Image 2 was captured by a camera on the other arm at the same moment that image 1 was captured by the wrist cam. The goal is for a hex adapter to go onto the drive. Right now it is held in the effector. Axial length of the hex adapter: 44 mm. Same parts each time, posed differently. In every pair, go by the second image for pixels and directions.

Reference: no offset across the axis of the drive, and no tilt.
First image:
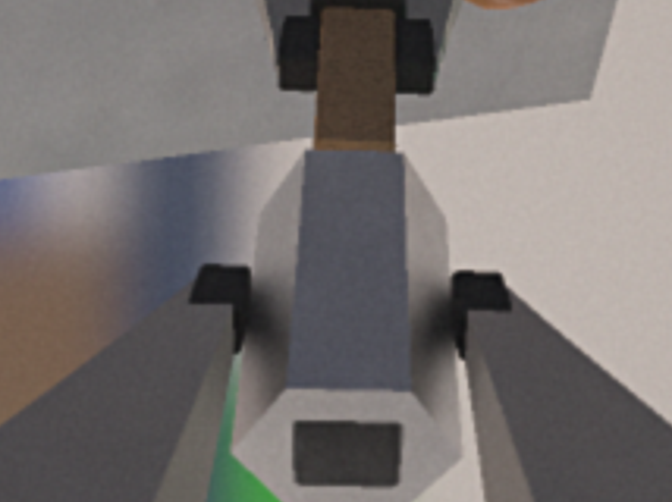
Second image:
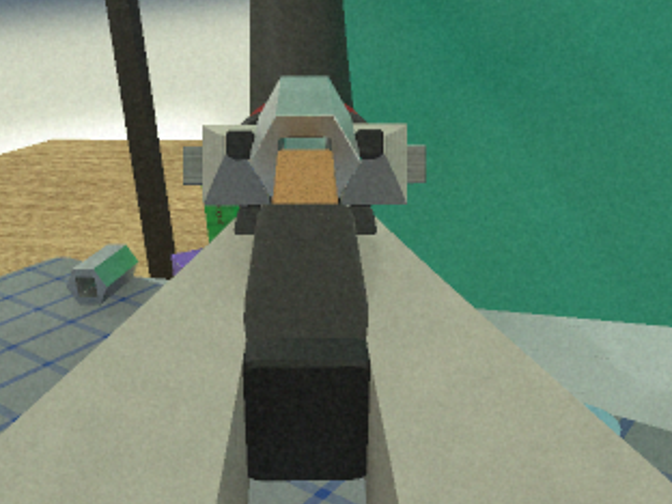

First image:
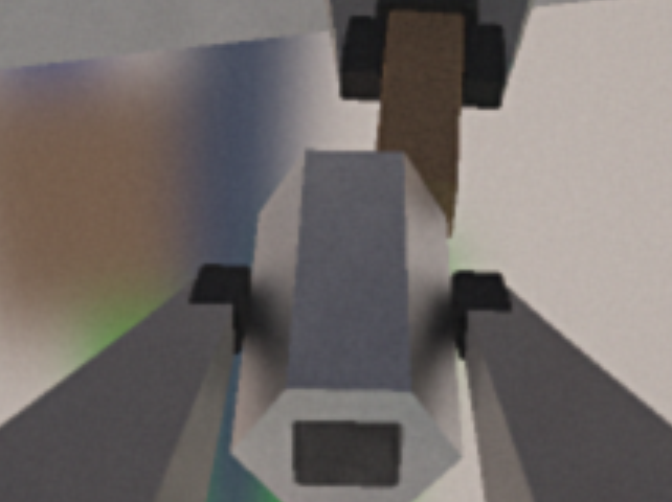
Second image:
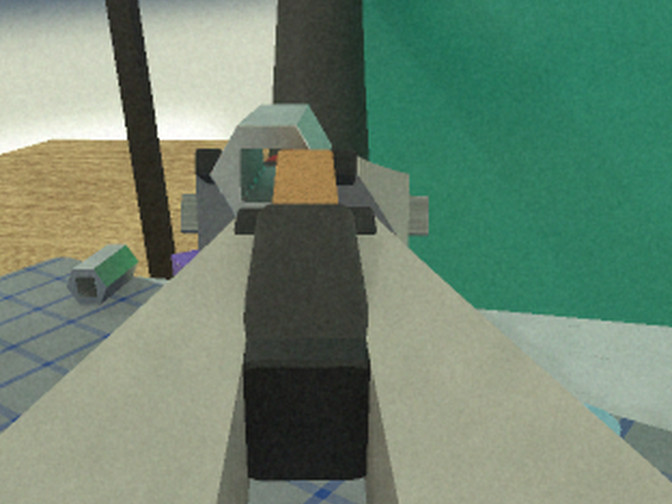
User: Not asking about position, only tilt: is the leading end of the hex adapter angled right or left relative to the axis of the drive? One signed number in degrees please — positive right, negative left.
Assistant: -5
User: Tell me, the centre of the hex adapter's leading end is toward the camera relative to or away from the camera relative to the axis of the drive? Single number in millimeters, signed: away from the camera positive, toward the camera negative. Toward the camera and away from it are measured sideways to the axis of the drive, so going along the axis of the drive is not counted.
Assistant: 1.4
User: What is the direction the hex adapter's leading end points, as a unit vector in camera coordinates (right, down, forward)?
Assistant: [-0.05, 0.26, -0.96]

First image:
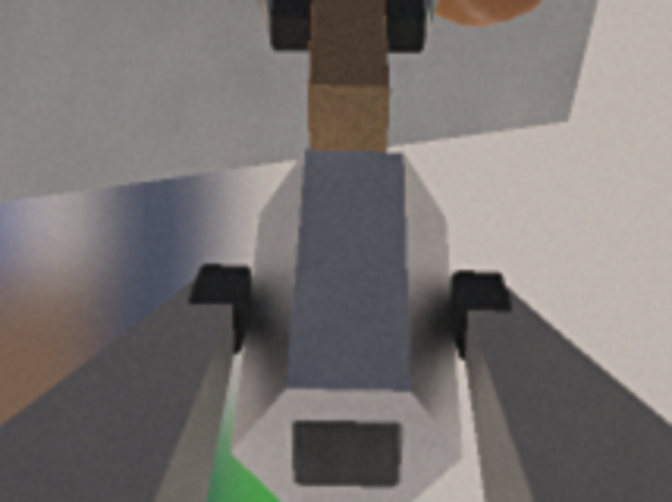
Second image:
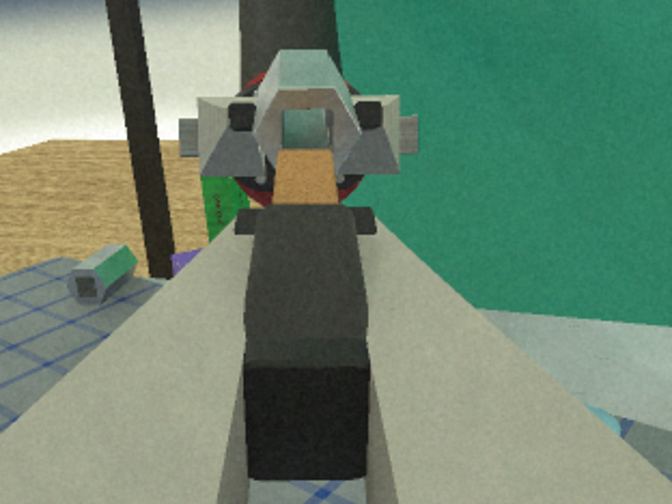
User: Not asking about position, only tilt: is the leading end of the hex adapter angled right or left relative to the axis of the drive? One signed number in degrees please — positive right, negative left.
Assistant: 1
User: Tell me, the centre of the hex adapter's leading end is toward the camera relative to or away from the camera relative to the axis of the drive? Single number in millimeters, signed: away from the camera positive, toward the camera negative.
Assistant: -5.0
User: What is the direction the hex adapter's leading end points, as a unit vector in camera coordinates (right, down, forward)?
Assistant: [0.04, 0.43, -0.90]
